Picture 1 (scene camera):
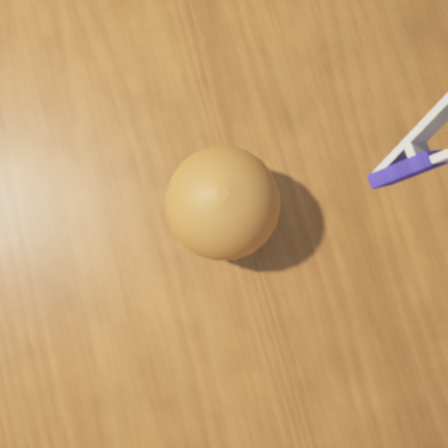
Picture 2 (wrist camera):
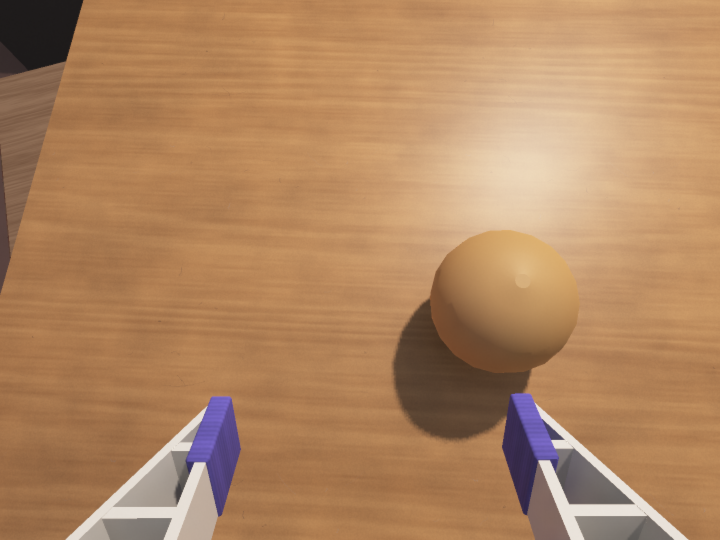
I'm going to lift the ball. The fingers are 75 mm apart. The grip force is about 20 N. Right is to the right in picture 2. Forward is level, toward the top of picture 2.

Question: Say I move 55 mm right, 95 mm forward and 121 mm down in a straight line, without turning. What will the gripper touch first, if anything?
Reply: The ball
